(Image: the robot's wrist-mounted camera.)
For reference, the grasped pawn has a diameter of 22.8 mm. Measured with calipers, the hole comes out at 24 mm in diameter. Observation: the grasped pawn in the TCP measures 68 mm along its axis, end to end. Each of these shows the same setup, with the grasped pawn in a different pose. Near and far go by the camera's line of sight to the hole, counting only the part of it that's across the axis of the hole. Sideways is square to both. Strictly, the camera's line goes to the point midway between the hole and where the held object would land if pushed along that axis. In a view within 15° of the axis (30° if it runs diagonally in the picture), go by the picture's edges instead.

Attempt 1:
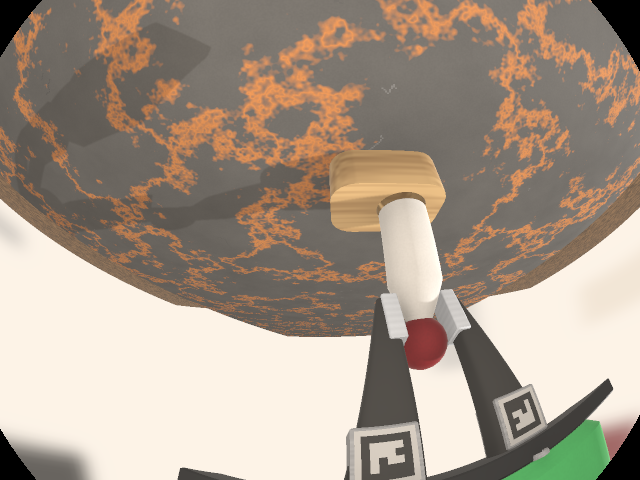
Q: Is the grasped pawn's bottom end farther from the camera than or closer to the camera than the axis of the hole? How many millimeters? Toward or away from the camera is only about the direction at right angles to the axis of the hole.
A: 0 mm
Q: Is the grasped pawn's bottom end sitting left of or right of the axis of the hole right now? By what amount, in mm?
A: 0 mm
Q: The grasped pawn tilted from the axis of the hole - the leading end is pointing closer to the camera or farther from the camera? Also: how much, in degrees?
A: 0 degrees
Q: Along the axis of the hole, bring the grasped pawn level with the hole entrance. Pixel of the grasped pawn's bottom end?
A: x=401, y=208
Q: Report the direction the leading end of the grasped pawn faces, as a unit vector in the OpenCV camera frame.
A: [0.02, -0.89, 0.46]

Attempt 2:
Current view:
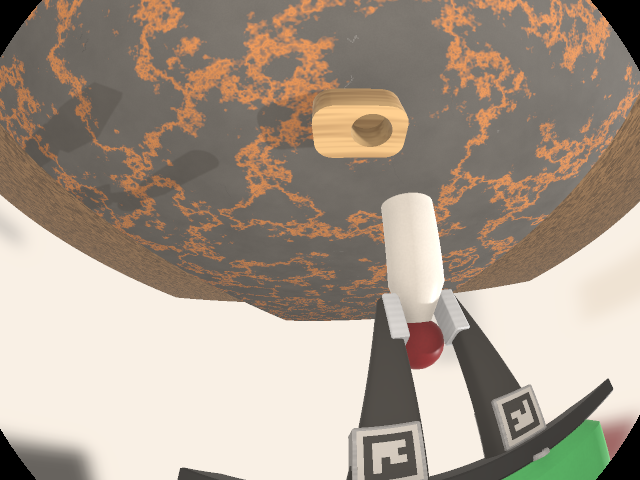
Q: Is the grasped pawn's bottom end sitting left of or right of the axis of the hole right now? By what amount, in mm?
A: 8 mm right
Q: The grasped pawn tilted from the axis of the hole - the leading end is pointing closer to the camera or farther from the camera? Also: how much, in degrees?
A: 9 degrees closer
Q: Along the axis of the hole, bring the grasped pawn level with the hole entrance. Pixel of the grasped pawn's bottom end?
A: x=386, y=132
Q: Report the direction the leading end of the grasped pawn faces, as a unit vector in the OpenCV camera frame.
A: [0.00, -0.96, 0.29]

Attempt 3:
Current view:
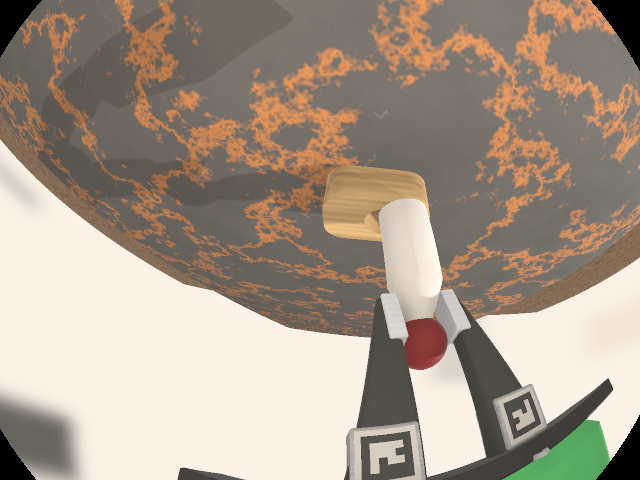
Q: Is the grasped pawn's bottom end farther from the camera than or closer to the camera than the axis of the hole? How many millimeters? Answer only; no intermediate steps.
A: 11 mm closer
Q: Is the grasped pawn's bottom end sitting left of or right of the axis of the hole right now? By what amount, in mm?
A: 8 mm right
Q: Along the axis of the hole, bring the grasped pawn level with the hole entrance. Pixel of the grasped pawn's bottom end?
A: x=402, y=209
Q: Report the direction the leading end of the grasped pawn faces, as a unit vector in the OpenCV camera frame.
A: [0.02, -0.89, 0.46]

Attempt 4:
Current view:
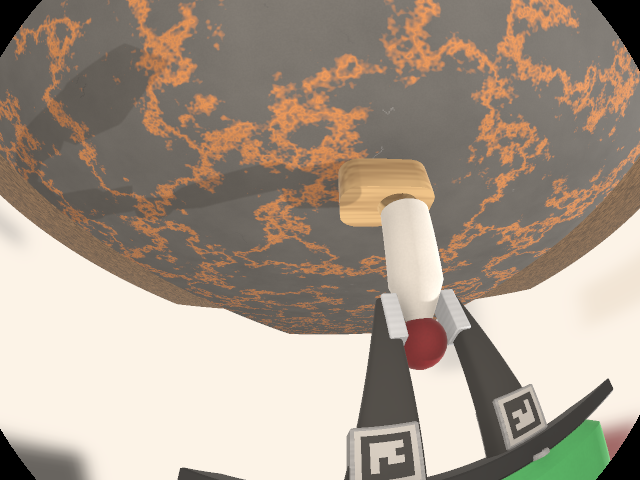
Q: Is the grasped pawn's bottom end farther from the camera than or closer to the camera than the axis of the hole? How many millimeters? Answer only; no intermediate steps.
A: 18 mm closer
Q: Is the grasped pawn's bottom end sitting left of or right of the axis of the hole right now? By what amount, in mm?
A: 3 mm right
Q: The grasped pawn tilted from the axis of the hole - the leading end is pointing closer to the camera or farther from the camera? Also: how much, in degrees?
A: 0 degrees
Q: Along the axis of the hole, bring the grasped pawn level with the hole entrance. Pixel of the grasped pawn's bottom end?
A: x=398, y=185
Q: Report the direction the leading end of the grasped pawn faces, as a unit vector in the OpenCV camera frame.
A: [0.04, -0.88, 0.47]

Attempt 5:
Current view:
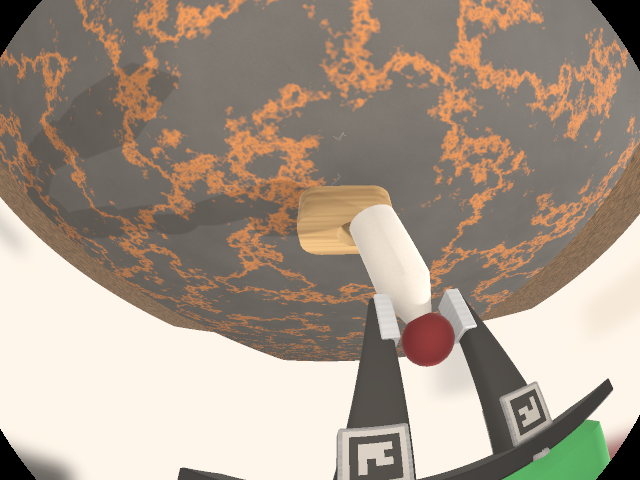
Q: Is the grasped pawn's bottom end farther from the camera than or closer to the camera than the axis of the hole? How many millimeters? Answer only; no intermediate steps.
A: 20 mm closer
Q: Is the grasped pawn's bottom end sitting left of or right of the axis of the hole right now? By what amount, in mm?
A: 8 mm right
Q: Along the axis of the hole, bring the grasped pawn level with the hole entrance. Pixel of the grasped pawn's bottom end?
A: x=369, y=208
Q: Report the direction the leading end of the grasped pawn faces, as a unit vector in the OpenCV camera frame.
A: [-0.26, -0.79, 0.56]

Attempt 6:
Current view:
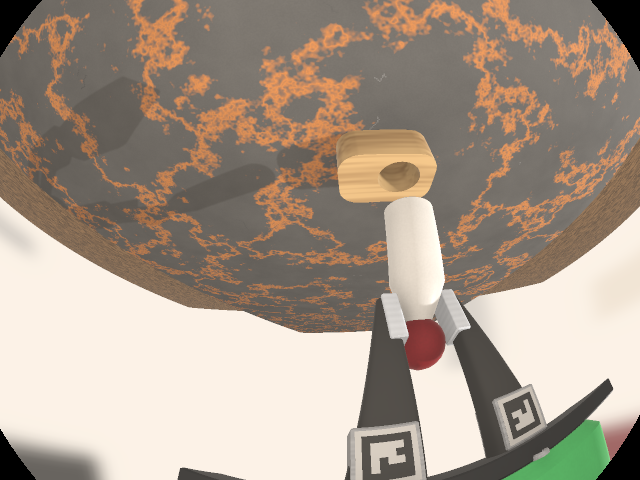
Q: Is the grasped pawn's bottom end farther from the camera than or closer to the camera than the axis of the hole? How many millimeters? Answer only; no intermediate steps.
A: 6 mm closer
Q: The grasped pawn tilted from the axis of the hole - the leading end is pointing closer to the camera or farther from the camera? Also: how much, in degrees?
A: 2 degrees closer
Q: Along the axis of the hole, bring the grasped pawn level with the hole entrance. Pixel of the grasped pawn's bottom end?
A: x=397, y=170
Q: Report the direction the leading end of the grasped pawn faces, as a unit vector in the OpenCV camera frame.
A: [0.06, -0.91, 0.42]

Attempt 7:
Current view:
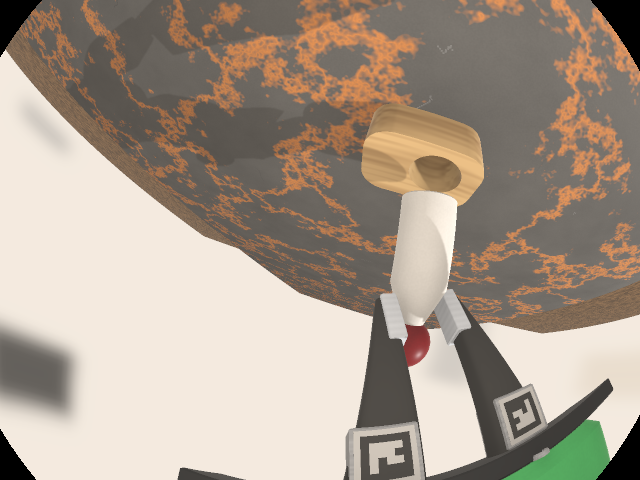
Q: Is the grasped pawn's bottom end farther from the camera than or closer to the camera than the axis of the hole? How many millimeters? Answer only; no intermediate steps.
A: 2 mm closer
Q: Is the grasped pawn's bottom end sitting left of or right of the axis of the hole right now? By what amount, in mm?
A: 1 mm left
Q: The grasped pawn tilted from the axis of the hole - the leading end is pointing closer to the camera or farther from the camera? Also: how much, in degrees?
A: 19 degrees closer
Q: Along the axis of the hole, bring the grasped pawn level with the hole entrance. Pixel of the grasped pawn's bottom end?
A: x=432, y=172
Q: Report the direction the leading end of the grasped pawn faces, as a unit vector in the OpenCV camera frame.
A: [0.17, -0.99, 0.03]

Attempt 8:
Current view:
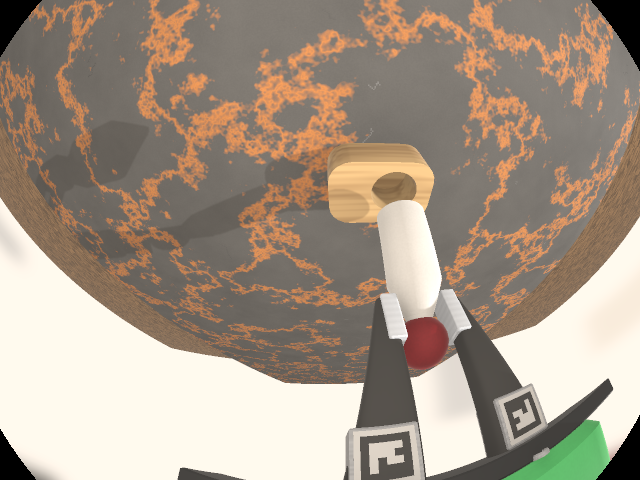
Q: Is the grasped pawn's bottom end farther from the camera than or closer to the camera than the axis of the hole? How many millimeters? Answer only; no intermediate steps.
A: 3 mm farther
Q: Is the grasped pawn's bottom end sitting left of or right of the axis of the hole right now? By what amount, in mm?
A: 1 mm left
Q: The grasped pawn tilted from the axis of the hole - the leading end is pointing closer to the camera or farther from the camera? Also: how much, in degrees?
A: 10 degrees closer
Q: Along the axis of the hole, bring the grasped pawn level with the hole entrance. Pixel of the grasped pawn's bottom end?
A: x=393, y=196
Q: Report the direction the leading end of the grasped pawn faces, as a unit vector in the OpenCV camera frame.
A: [0.01, -0.86, 0.51]
